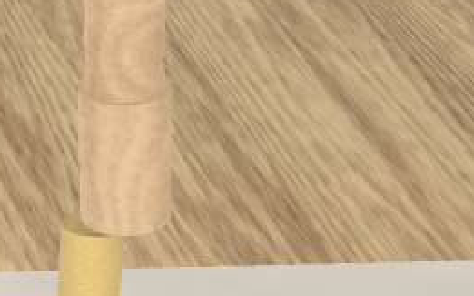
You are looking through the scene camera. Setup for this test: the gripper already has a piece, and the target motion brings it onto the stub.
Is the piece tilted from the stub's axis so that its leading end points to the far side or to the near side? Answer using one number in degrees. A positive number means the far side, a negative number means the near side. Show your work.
Leading end at [125, 216]
30 mm back along its center line: [124, 35]
If it were straight, that would be at [140, 30]
The difference has a component of 5.2 px to the near side
At about 2.12 px/mm, that's 5.2 / 2.12 = 2.5 mm
Its tail end leans asin(2.5 / 30) = 5° that way, so its leading end points to the far side
So: 5
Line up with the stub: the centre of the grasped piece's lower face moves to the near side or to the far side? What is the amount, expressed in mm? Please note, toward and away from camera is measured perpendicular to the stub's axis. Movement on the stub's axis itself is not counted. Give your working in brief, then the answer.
Leading end at [125, 216], stub at [93, 224]
Gap along the axis ≈ 1.5 mm
Pushed straight on, it lands at [124, 225]
Its miss has a component of 0.9 px to the far side
Scale that way ≈ 2.51 px/mm
Offset = 0.9 / 2.51 = 0.4 mm
So: near side, 0.4 mm
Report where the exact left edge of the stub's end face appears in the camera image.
[61, 222]
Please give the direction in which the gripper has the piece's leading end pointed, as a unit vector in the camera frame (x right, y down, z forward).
[0.02, 0.85, 0.53]
